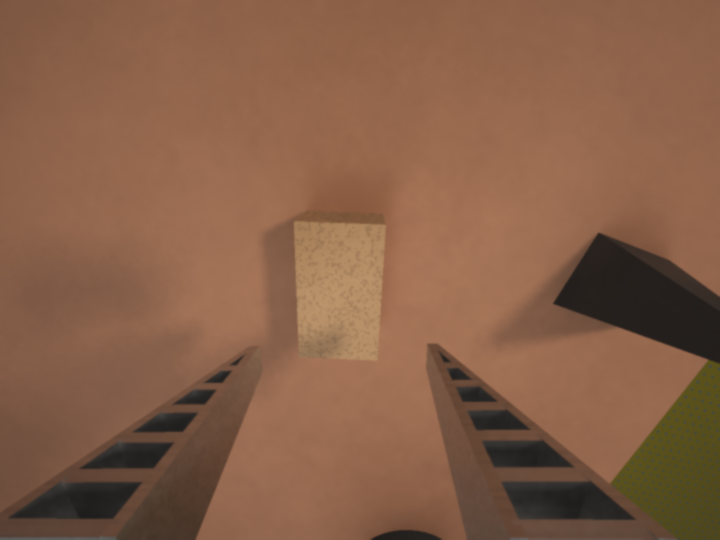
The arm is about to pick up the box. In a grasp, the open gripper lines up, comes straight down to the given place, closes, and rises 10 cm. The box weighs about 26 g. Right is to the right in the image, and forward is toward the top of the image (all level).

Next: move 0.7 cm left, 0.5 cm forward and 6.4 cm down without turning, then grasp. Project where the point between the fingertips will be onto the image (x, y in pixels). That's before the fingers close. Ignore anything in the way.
[338, 279]

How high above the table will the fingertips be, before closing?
1.4 cm

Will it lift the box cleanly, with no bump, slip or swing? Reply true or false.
true

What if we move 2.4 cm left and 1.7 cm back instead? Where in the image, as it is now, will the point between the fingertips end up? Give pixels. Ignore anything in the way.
[283, 393]

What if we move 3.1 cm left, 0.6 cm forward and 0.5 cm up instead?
[253, 350]

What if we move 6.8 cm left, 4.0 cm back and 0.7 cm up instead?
[171, 451]

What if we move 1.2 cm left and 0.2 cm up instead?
[311, 359]
